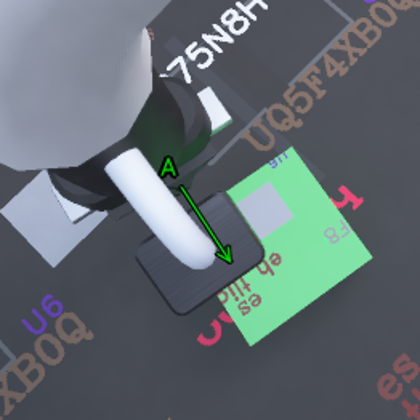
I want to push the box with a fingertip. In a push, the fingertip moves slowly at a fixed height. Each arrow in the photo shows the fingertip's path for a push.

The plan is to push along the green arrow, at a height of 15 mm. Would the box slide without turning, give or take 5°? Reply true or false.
false
